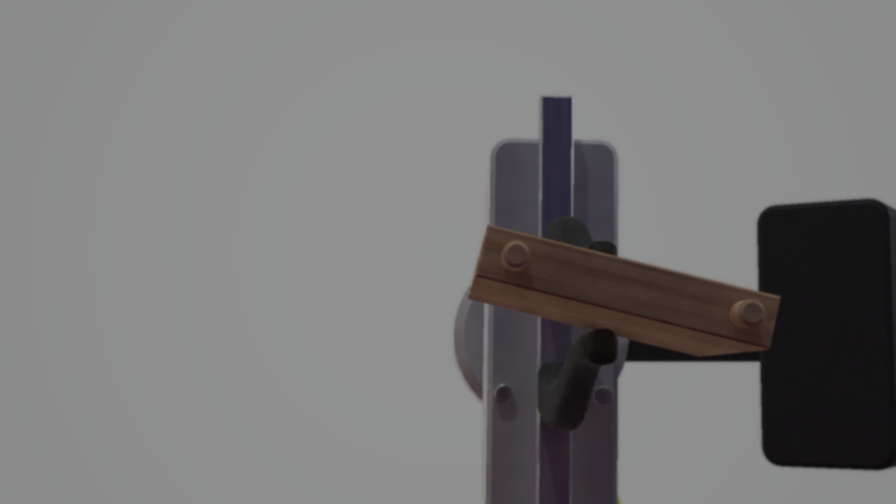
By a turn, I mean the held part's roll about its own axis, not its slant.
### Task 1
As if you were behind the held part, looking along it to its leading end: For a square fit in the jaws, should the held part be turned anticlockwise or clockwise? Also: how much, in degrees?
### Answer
Clockwise, 13 deg
